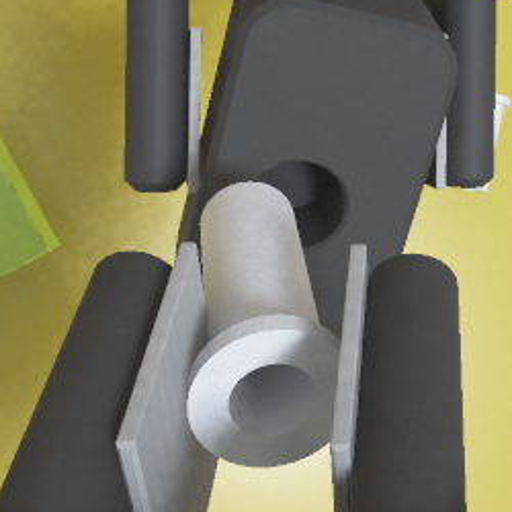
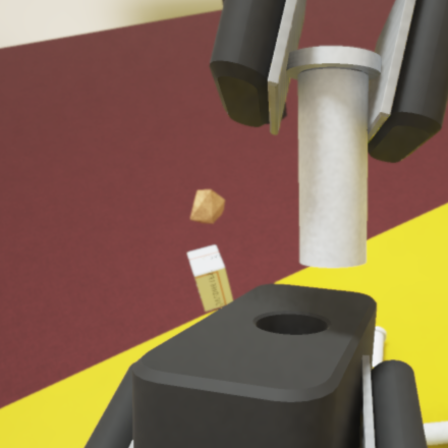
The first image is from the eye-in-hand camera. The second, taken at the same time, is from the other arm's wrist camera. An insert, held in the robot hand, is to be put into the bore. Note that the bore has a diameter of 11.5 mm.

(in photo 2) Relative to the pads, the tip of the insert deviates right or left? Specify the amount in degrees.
14° right

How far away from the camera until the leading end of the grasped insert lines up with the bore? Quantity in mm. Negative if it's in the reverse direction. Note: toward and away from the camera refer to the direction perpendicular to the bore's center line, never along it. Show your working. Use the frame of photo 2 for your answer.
Photo 2: tip at (333,261), bore at (292,321)
Photo 1: tip at (247,223), bore at (297,207)
Let g be the gap along the axis, d the offset away from photo 2's camera, and s the offset to the right in photo 2
s ≈ 5.7 mm
In photo 2 it looks 9.0 mm out along the axis: 0.95 g + 0.3 d - 0.01 s = 9.0
In photo 1 it looks 1.0 mm out along the axis: 0.46 g + 0.88 d - 0.09 s = 1.0
Solving: g = 10.8 mm, d = -3.9 mm
Answer: 3.9
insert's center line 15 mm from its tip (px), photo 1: (259,304)
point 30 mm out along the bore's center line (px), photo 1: (315,364)
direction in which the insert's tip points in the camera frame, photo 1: [-0.22, -0.36, 0.91]
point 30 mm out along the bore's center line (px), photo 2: (301,126)
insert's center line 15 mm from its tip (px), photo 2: (333,157)
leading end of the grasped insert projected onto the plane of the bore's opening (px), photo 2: (328,331)
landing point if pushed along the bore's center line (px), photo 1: (247,178)

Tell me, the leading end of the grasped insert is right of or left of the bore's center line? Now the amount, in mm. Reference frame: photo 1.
5.5 mm left

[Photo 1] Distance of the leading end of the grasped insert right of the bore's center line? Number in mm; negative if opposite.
-5.5
